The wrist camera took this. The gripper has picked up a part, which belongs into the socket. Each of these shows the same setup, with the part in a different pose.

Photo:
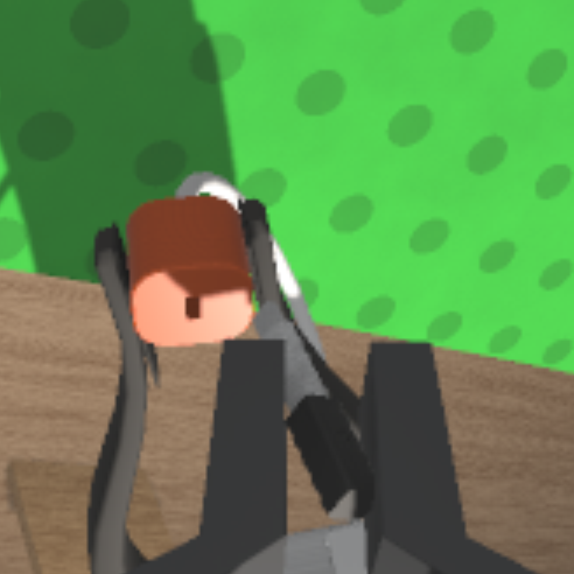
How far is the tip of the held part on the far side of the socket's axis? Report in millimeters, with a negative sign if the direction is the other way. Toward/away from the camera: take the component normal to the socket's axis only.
1
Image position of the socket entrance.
[193, 308]

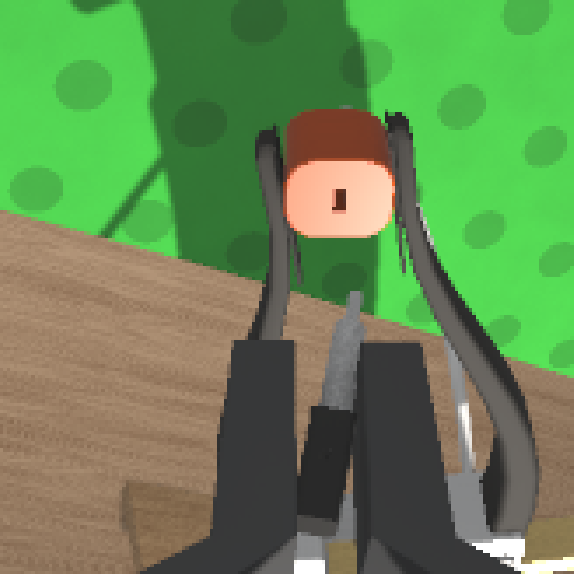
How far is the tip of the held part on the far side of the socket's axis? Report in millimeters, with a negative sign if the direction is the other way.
0
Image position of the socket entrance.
[340, 200]

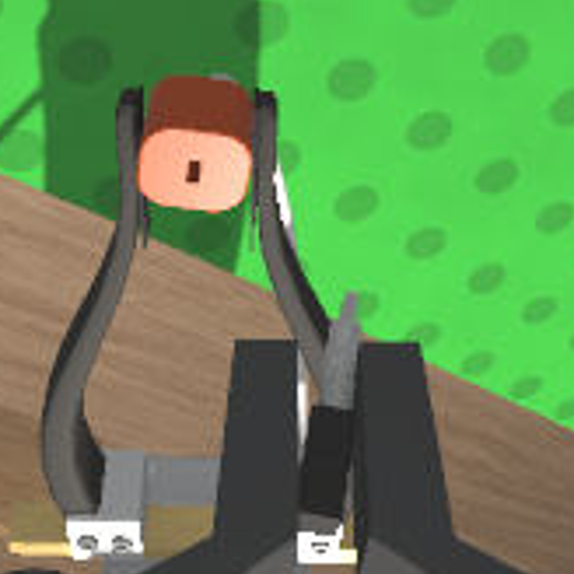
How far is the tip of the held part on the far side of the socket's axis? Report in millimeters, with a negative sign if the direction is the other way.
5
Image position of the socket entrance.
[193, 172]

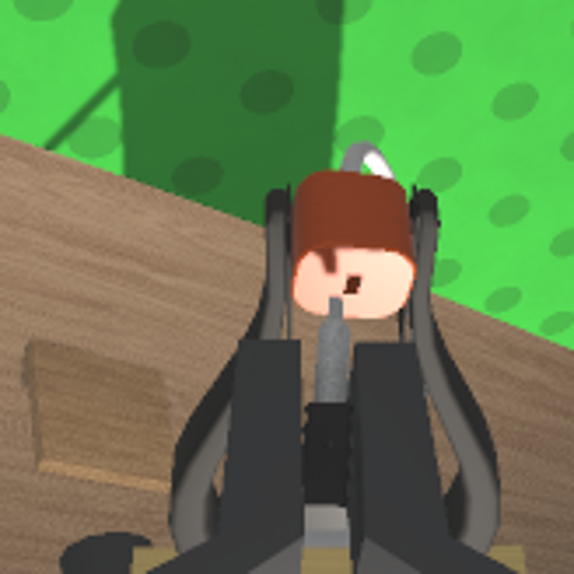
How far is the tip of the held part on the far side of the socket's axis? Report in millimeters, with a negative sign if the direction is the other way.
0
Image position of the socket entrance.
[353, 284]

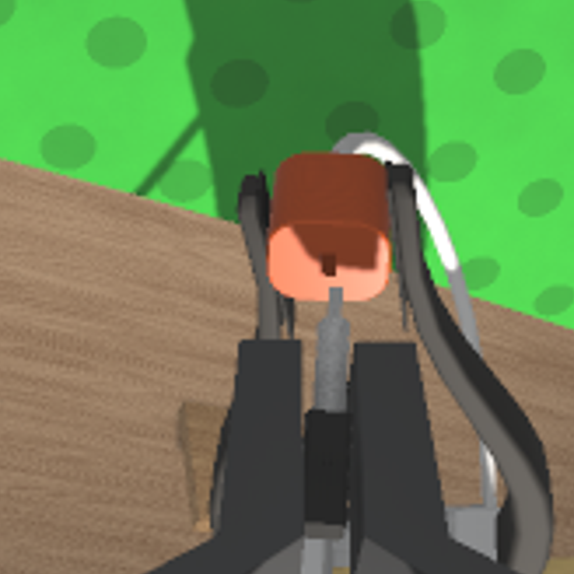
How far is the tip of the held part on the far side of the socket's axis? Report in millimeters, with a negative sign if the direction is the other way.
2
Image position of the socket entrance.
[328, 264]

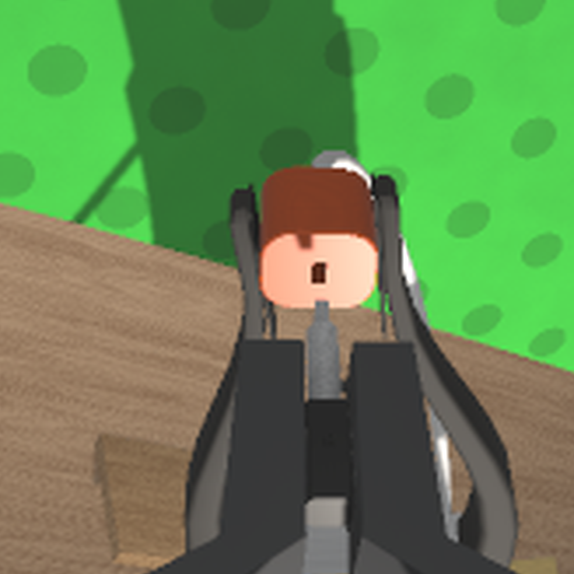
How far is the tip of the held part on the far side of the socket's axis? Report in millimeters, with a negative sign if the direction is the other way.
0
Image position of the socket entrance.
[318, 273]

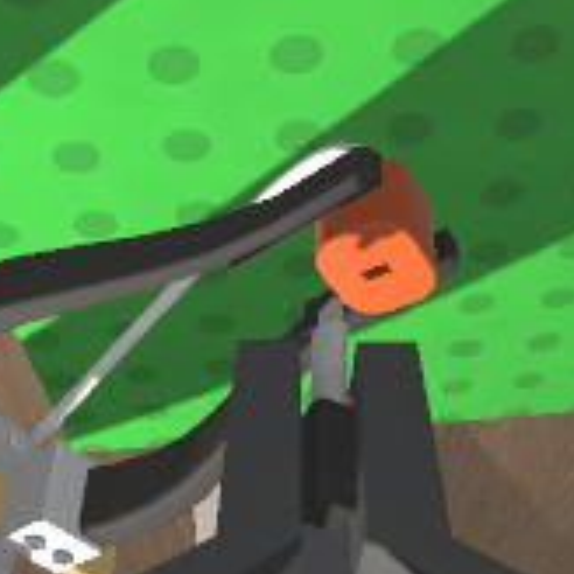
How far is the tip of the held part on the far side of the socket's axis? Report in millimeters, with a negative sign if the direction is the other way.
-1
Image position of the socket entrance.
[376, 272]

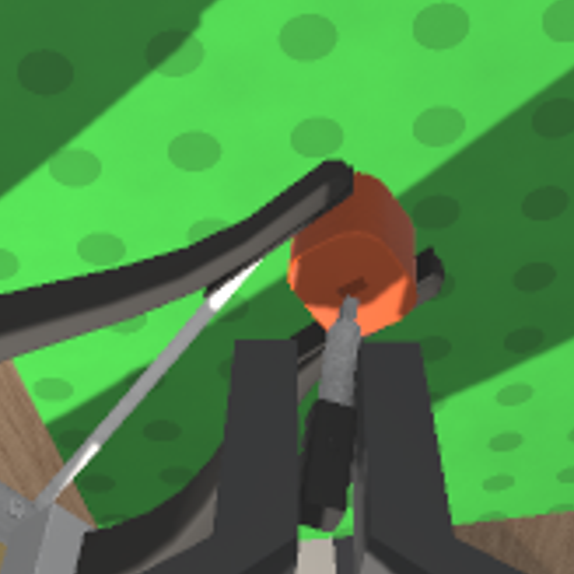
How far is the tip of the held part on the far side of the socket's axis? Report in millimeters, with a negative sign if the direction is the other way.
3
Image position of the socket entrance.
[352, 288]
